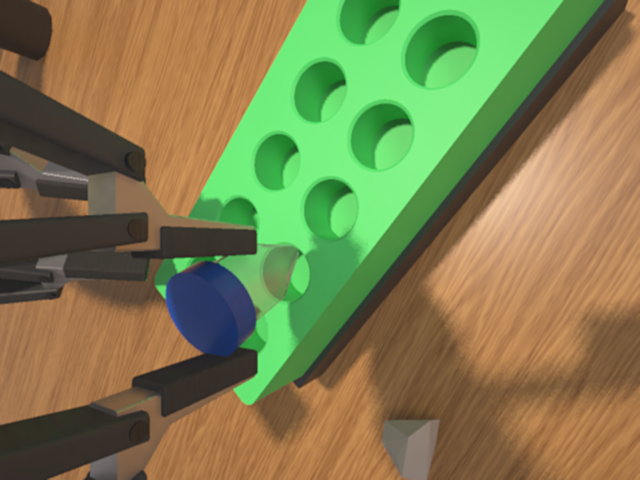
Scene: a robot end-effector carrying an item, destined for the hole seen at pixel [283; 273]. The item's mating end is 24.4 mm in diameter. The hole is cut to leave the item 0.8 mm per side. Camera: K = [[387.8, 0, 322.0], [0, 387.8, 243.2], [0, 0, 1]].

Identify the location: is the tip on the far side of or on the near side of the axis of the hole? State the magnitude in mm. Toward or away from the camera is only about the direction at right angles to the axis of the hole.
14 mm to the near side
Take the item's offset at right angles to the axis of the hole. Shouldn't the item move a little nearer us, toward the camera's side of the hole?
No
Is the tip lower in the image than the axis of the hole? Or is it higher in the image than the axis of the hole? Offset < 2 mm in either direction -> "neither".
higher
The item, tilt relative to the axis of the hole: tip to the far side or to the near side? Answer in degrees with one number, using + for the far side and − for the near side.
-4
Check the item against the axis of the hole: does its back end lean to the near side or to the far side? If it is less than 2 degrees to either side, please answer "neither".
far side
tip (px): (292, 251)
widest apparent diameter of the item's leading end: 15 px
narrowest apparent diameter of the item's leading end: 11 px
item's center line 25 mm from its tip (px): (253, 278)
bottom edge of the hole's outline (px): (286, 301)
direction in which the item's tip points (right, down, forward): [0.48, -0.37, 0.79]
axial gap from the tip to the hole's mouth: 13 mm
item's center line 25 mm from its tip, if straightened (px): (252, 253)
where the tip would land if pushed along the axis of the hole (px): (309, 250)
